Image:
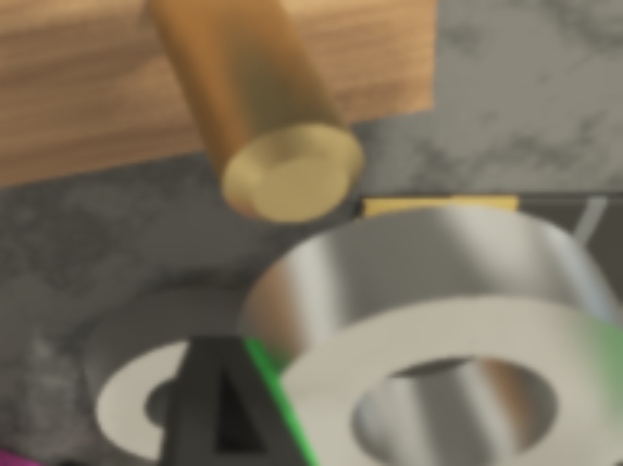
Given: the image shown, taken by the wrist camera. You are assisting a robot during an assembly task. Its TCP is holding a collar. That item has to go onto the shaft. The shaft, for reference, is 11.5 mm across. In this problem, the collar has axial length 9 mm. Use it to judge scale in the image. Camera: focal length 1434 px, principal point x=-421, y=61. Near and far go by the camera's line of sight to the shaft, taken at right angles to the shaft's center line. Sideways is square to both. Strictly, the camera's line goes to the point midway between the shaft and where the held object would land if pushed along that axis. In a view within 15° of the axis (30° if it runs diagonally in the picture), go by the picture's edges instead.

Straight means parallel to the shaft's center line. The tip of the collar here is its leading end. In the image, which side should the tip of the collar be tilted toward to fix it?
Left
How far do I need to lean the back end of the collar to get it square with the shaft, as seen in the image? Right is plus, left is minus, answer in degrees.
4.0°
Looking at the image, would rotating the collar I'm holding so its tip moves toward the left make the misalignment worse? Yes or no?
No
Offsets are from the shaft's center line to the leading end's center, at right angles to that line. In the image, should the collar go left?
Yes
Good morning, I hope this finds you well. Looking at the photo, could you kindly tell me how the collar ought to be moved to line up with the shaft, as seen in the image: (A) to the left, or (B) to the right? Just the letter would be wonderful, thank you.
A
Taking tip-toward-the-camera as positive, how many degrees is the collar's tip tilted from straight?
-2.9 degrees
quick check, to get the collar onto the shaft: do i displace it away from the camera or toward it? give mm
away from the camera, 4.8 mm
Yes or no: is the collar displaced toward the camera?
Yes
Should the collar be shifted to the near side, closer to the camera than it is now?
No
